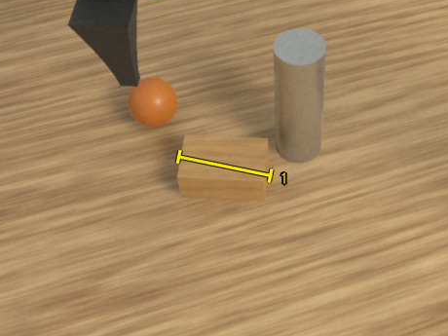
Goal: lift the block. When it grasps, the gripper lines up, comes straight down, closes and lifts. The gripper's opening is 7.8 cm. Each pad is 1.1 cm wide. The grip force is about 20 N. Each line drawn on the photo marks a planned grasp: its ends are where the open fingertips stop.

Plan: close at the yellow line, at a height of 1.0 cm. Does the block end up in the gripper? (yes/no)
yes
